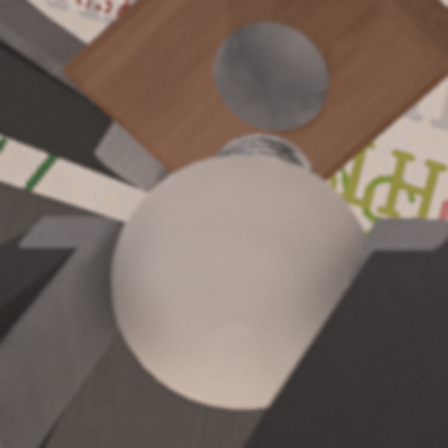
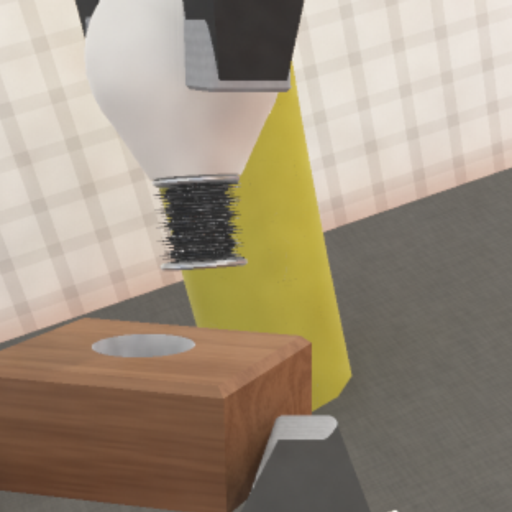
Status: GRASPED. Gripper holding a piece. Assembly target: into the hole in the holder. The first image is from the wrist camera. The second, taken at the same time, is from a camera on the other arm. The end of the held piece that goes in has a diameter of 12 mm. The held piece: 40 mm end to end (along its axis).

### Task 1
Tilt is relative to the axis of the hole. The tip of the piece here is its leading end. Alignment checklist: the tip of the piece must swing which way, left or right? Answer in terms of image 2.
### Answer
left

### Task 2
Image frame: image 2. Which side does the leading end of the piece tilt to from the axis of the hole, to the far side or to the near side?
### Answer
Near side

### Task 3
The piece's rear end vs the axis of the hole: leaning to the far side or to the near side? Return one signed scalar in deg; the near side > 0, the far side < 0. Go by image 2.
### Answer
-9

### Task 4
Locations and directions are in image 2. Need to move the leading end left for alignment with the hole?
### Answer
Yes

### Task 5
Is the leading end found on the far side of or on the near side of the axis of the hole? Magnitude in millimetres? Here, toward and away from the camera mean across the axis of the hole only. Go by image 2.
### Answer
Far side, 3.8 mm

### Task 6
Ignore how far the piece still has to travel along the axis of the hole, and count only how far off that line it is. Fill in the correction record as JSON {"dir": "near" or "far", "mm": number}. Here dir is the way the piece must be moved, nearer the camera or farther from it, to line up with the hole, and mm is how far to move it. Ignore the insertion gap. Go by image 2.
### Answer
{"dir": "near", "mm": 3.8}
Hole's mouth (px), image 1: x=271, y=77
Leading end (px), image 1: x=262, y=180
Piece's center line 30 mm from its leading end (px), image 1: x=243, y=294
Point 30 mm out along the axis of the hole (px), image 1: x=203, y=172
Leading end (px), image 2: x=204, y=267
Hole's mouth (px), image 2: x=143, y=345
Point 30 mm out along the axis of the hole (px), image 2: x=133, y=112
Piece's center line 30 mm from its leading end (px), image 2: x=182, y=37
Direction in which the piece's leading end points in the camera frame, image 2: [0.07, 0.99, 0.15]
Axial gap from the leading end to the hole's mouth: 9.5 mm
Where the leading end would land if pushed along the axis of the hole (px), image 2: x=206, y=337
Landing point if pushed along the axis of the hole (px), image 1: x=281, y=150
